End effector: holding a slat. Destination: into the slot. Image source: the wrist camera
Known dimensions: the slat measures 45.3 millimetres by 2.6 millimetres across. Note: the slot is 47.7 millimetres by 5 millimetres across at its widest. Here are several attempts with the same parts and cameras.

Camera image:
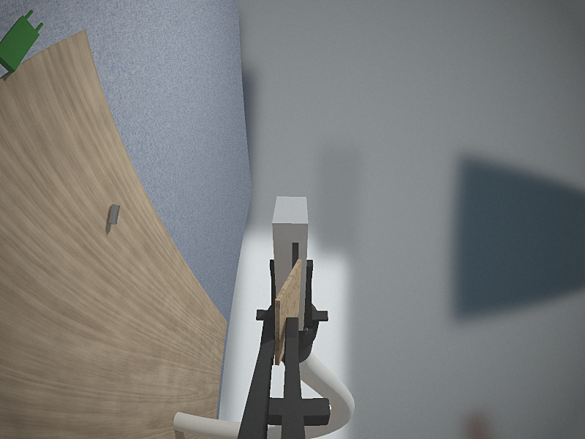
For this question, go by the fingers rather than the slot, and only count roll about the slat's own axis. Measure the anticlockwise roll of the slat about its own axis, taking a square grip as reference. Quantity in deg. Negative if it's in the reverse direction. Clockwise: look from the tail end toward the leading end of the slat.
-2

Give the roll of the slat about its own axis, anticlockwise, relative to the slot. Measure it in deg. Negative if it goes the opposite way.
0

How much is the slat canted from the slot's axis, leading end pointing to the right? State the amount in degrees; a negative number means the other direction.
11

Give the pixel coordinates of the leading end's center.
(298, 287)

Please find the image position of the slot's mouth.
(295, 267)

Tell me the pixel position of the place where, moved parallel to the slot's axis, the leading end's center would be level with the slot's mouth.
(298, 273)

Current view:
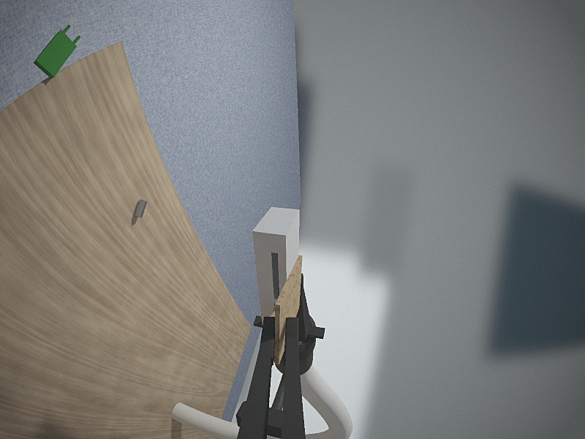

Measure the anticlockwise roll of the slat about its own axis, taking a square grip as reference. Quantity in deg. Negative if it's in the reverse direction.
-2

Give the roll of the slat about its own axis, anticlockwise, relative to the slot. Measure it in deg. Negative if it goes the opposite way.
0

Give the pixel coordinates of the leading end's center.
(299, 282)

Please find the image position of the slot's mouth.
(275, 277)

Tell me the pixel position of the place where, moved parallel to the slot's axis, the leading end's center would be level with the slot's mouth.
(300, 277)

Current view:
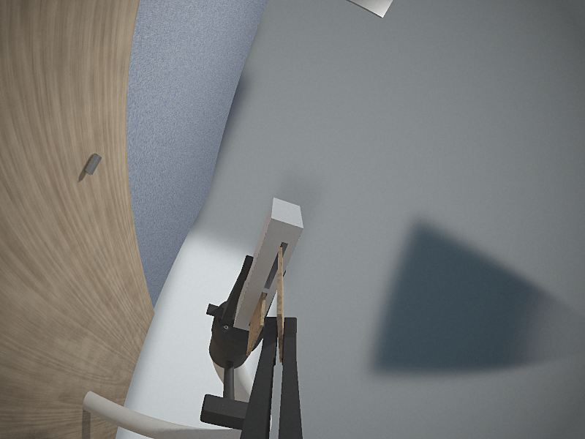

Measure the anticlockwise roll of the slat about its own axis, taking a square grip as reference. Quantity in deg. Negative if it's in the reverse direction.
0

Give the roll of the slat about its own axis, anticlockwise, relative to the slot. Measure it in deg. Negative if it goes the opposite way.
20

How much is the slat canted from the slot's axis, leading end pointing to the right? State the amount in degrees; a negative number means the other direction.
0

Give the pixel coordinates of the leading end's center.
(281, 273)

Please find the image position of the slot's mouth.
(275, 267)

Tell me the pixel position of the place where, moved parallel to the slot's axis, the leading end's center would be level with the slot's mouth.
(281, 260)

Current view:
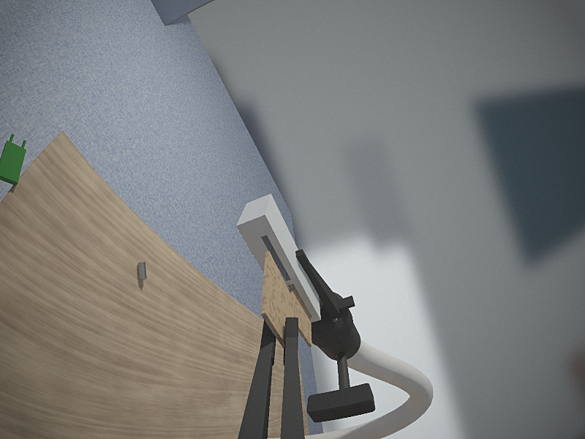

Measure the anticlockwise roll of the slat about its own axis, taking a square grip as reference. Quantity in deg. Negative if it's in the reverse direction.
20

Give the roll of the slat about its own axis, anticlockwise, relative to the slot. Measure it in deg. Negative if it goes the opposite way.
-3

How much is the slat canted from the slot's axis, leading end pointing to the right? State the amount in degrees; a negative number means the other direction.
-3

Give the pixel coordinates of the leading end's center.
(279, 276)

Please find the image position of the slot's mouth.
(276, 259)

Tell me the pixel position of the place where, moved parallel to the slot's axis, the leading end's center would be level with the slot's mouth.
(281, 257)

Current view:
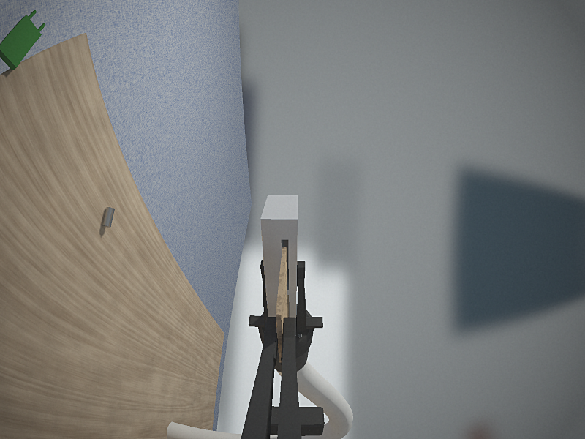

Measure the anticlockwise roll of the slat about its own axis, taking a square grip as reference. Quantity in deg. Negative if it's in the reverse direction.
0

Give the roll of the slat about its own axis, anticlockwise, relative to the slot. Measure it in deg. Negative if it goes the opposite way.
0

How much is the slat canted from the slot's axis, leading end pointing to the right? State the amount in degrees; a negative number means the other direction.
0

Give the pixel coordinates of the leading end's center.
(284, 273)

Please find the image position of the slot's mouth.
(285, 266)

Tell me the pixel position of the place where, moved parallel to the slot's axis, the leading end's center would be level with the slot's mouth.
(285, 266)
